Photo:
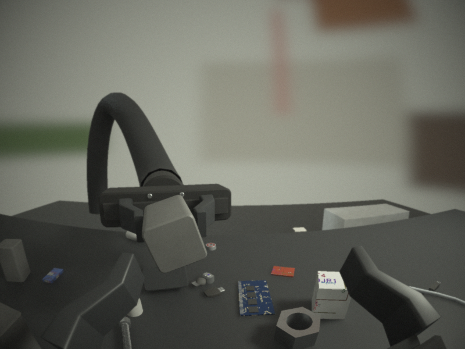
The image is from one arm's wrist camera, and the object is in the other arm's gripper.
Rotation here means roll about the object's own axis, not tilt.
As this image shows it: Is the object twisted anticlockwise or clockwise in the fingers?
anticlockwise

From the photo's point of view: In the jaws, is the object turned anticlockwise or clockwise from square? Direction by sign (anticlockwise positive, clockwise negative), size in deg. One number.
+17

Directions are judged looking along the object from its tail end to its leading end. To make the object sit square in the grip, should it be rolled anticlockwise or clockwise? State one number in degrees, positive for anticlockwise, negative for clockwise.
+17
